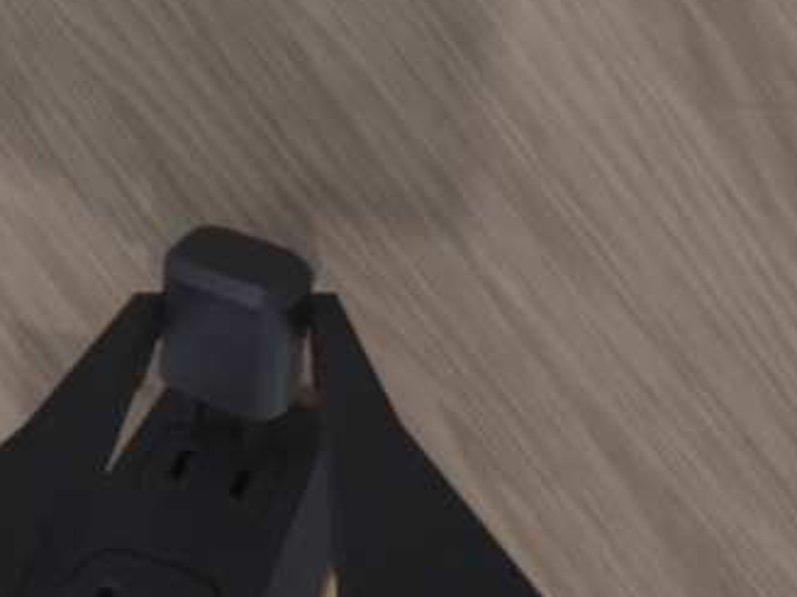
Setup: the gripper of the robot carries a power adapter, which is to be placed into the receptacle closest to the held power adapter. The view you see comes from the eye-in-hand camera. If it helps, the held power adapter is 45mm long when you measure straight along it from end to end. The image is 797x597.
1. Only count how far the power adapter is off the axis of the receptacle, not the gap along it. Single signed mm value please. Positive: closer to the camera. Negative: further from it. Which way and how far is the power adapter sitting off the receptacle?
-5.3
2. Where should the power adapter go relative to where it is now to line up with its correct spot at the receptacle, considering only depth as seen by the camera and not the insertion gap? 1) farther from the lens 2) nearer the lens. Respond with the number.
2
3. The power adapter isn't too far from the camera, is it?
Yes, it is.
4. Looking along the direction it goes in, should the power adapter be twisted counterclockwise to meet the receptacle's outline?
Yes.
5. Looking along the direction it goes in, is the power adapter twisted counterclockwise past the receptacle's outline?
No.
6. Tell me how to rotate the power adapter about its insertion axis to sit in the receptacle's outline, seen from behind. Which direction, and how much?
Counterclockwise, 4 degrees
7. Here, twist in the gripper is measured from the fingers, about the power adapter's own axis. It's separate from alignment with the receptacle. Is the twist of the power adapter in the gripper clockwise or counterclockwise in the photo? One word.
clockwise
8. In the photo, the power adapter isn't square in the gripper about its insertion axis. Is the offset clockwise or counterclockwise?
Clockwise
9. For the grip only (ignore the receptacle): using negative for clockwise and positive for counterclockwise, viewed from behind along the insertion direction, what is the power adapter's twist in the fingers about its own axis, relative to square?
-23°
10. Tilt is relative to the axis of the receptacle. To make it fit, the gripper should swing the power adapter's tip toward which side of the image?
Right
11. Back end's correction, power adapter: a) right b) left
b
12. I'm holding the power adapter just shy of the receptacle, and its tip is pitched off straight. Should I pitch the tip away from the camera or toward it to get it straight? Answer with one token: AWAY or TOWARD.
TOWARD
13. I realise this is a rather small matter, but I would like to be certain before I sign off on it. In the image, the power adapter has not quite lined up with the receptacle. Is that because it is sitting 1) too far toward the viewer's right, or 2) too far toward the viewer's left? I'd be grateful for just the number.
1
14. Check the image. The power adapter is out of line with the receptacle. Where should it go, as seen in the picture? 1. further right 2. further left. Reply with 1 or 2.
2
